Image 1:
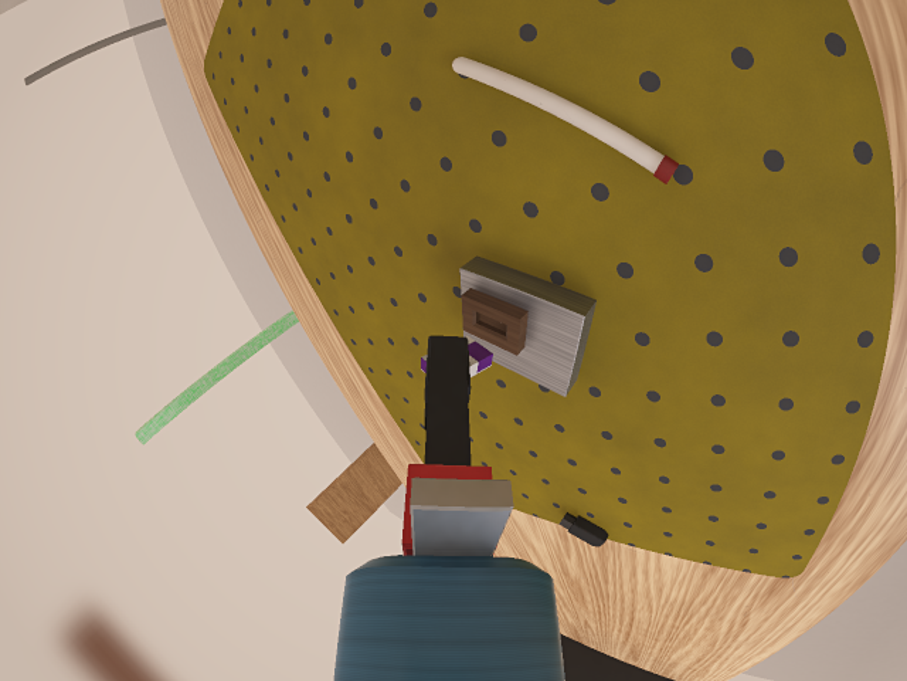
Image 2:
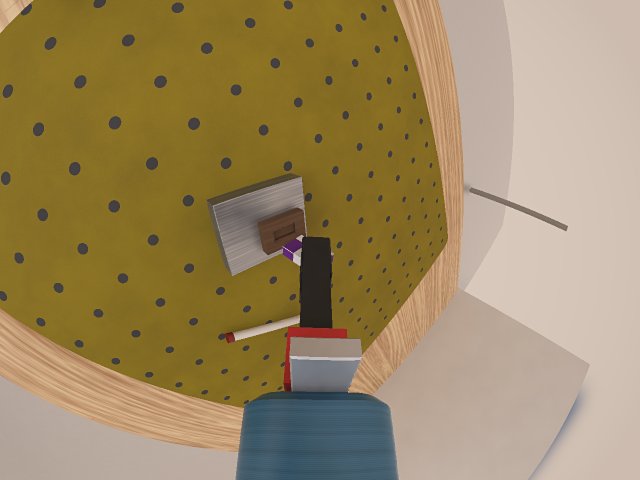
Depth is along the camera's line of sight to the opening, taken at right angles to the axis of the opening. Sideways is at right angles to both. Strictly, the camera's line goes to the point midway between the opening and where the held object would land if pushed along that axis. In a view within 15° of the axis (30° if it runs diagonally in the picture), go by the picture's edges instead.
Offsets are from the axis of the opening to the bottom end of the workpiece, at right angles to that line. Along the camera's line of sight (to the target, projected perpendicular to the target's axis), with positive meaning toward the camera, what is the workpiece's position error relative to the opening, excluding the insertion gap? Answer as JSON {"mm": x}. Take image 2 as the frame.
{"mm": 4}
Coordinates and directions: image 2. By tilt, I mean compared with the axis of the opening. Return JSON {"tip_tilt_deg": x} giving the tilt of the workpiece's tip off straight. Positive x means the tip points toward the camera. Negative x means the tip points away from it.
{"tip_tilt_deg": 14}
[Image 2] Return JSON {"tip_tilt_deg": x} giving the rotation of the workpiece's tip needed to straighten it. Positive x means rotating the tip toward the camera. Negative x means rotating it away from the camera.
{"tip_tilt_deg": -14}
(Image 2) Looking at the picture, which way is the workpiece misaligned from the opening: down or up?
Down
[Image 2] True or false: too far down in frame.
True
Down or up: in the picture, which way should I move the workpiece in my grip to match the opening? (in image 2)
up
